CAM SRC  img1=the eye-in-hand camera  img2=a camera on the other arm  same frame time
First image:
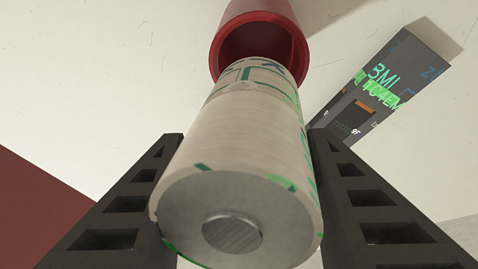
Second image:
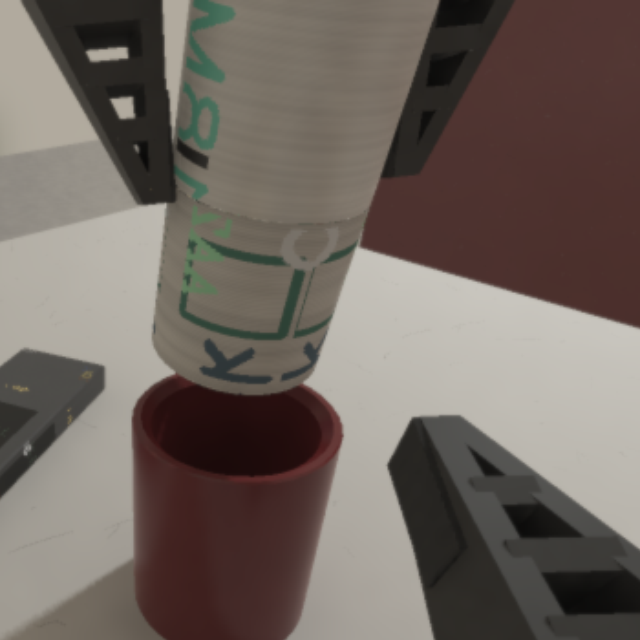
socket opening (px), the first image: (258, 65)
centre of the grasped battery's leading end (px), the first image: (255, 98)
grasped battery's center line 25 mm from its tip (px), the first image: (250, 131)
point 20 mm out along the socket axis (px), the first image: (258, 89)
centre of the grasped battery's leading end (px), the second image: (233, 344)
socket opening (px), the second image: (235, 416)
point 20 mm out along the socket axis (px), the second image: (245, 324)
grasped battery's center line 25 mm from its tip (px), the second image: (260, 223)
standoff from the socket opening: 1.14 cm
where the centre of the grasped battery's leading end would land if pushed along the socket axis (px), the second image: (229, 393)
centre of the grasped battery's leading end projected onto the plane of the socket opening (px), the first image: (255, 84)
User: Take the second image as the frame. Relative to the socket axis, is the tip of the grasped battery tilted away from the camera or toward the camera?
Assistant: away
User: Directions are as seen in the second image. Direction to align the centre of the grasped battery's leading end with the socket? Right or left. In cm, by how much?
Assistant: right, 0.18 cm
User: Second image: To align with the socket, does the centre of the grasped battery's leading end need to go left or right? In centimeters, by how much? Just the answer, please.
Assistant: right, 0.18 cm
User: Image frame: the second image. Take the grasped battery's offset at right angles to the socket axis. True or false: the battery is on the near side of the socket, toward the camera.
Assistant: False
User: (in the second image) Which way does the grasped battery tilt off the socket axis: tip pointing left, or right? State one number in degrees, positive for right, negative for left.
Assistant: -6
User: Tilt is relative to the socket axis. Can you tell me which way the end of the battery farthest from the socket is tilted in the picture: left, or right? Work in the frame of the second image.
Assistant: Right
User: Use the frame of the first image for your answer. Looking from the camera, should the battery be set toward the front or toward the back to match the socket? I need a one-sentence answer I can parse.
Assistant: It should be set toward the front.
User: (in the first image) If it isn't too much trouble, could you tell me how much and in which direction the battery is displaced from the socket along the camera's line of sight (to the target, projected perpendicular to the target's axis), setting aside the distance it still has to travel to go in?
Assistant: 8.6 mm away from the camera
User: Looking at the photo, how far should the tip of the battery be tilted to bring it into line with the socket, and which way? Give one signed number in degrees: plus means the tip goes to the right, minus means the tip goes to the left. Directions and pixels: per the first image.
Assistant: -4°
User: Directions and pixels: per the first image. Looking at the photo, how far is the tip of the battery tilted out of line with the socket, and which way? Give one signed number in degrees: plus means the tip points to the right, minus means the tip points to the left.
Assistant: 4°
